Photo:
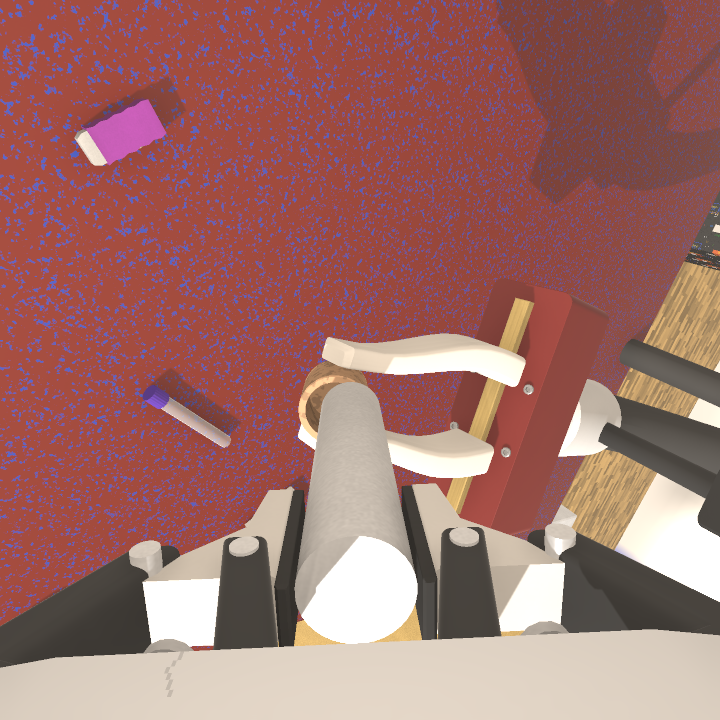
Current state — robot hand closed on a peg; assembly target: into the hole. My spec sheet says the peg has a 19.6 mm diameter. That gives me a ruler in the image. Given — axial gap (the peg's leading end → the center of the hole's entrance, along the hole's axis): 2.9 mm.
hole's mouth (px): (334, 410)
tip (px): (350, 410)
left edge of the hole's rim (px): (305, 410)
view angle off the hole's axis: 19 deg
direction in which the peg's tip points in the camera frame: [-0.03, -0.22, 0.98]
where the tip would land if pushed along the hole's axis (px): (350, 407)
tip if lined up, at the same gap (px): (334, 413)
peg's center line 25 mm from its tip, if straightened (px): (351, 438)

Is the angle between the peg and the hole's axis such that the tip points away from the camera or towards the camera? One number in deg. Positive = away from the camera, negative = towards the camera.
+1

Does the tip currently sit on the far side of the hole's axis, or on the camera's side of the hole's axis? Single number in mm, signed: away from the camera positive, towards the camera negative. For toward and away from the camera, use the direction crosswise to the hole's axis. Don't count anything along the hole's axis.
-1.2

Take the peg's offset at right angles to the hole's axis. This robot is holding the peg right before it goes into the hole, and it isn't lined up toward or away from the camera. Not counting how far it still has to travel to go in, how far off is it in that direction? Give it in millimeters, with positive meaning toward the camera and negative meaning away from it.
+1.2 mm

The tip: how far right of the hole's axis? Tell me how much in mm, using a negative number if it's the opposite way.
+5.3

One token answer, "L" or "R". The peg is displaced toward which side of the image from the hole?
R
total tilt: 1 deg
